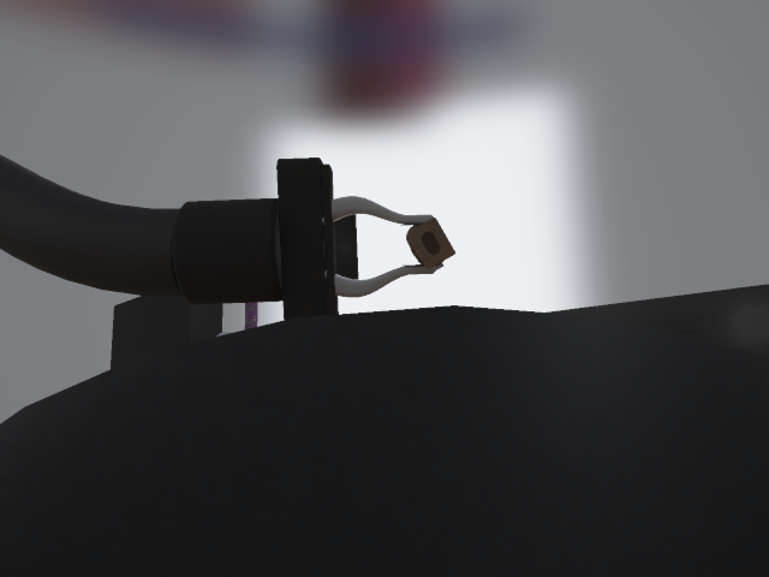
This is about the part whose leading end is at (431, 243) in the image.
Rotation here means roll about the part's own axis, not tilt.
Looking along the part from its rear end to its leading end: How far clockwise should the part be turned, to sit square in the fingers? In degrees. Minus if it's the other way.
-28

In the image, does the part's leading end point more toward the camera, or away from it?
toward
